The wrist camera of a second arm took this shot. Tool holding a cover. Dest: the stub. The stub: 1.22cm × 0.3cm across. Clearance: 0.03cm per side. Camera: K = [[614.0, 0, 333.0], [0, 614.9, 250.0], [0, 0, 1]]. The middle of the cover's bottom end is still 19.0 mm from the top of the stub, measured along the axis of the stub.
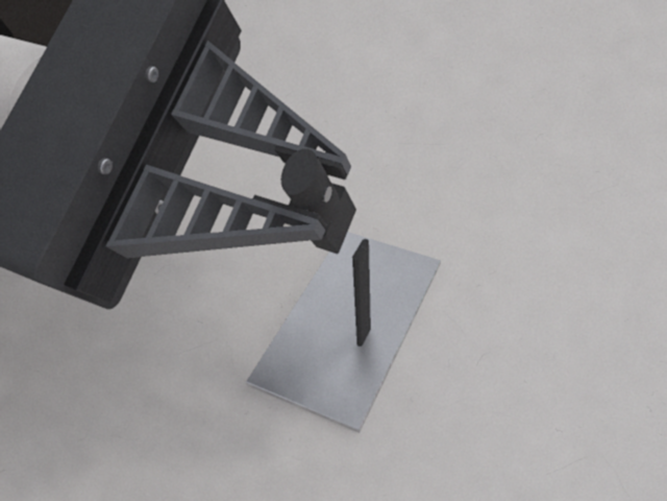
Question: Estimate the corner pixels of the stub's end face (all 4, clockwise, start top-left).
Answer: (363, 237), (370, 240), (357, 260), (350, 258)

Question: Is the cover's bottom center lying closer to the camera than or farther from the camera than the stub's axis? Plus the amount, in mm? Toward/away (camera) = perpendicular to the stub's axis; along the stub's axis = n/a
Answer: 6.2 mm closer

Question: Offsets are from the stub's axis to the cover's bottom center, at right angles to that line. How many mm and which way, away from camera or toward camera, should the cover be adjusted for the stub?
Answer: 6.2 mm away from the camera.

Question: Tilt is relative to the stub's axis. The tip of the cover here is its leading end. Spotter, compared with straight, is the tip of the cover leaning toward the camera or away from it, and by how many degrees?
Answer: Away from the camera, 23°

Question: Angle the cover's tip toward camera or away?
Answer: toward

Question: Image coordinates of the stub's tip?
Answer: (360, 249)

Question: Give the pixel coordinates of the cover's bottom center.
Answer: (336, 227)

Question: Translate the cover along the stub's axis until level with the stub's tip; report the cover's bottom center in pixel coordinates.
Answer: (338, 262)

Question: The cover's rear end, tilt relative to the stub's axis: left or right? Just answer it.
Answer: left

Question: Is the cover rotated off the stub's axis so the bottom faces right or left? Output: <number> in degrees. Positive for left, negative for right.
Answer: -11

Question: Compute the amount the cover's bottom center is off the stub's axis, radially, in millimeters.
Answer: 10.7
